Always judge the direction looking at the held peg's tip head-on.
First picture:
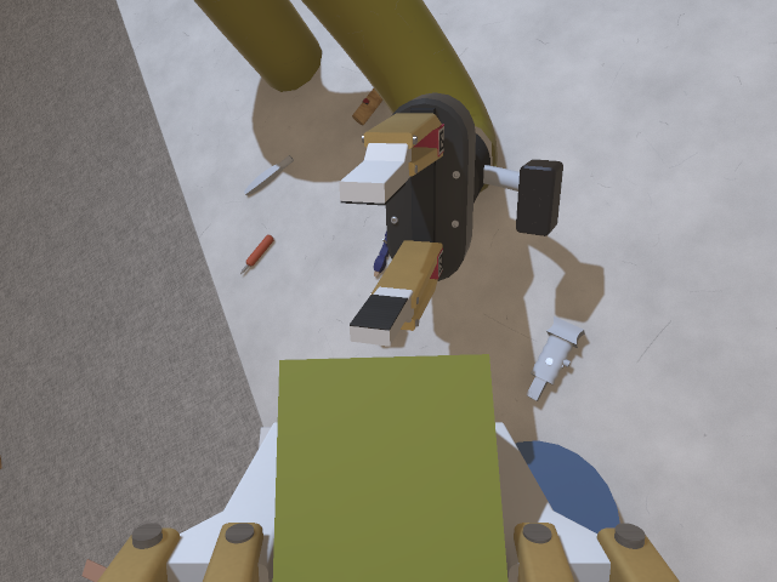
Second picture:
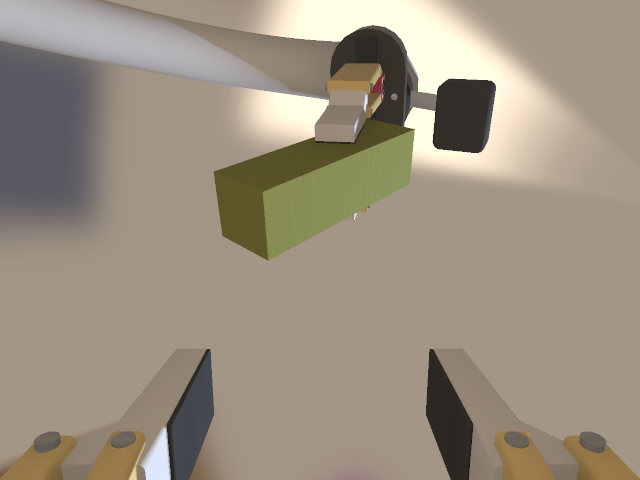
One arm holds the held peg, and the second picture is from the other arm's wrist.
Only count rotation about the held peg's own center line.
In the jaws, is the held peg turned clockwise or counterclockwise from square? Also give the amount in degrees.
clockwise, 2°
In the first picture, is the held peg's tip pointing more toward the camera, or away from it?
away
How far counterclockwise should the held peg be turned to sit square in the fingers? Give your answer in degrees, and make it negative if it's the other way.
2
